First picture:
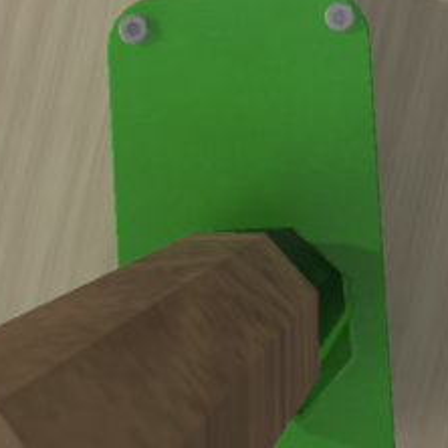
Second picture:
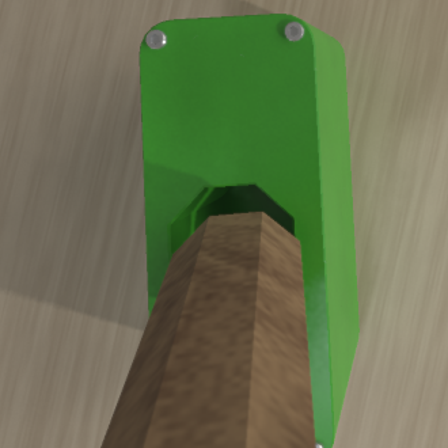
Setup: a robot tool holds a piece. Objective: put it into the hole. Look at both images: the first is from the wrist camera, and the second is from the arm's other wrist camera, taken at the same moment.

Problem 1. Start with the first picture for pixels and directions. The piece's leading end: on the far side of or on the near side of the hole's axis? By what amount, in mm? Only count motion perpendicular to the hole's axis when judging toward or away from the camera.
near side, 3.0 mm

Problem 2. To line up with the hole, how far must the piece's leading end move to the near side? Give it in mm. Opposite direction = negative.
-3.0

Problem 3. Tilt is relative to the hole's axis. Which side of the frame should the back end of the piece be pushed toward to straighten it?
Right

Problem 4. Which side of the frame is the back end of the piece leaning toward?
Left

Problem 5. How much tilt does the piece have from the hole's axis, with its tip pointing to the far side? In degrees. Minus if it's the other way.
9

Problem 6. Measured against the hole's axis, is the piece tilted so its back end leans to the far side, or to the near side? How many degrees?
near side, 9°
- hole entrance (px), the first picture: [259, 324]
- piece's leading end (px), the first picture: [229, 329]
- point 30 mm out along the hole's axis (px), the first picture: [252, 415]
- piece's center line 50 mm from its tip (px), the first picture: [111, 434]
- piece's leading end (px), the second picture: [239, 271]
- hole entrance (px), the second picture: [231, 248]
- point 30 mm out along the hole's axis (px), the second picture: [191, 283]
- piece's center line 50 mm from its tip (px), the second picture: [221, 403]
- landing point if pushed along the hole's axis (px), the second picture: [249, 261]
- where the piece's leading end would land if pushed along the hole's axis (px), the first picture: [232, 305]
